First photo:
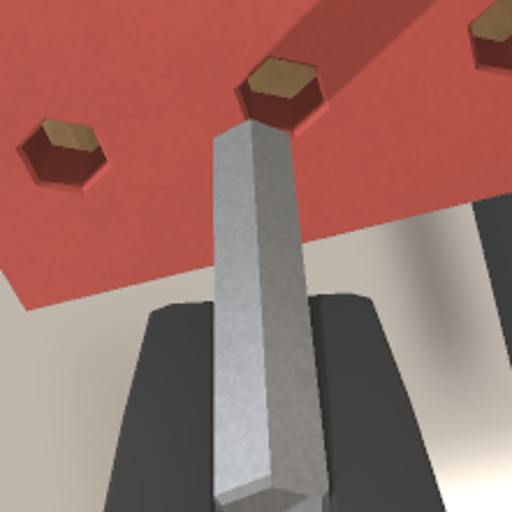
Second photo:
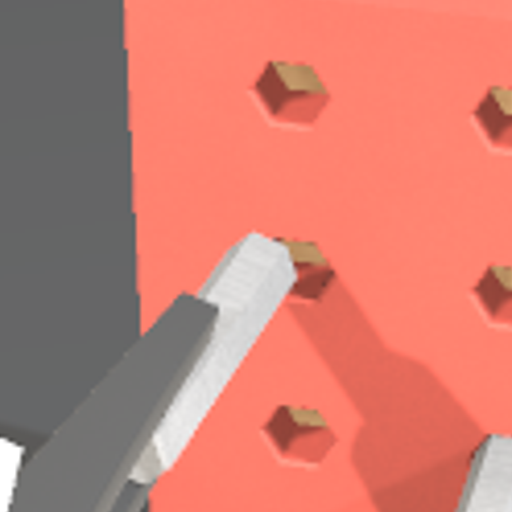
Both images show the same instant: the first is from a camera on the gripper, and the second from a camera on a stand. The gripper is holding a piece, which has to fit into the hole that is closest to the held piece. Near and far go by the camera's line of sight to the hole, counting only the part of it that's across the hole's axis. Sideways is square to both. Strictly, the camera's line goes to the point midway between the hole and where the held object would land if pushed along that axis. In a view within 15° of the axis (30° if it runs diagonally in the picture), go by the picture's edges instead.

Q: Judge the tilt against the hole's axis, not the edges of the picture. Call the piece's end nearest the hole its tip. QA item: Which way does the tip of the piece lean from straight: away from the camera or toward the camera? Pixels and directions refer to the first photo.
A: The tip leans 6° toward the camera.
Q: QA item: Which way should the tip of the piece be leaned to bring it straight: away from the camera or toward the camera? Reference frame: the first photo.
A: The tip should be leaned 6° away from the camera.
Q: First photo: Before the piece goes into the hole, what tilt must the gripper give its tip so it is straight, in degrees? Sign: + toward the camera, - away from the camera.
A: -6°
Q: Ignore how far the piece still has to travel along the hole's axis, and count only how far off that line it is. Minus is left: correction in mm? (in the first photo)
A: 3.2 mm
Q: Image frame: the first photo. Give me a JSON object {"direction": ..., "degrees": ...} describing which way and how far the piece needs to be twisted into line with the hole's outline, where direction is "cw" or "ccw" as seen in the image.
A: {"direction": "ccw", "degrees": 14}
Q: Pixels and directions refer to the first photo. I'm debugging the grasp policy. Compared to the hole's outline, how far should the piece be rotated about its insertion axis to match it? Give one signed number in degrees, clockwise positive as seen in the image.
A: -14°
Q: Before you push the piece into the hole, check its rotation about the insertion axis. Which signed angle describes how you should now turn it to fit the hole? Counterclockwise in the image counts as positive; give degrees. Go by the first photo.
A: +14°
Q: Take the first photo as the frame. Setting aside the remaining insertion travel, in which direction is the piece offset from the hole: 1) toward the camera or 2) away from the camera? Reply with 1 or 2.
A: 2
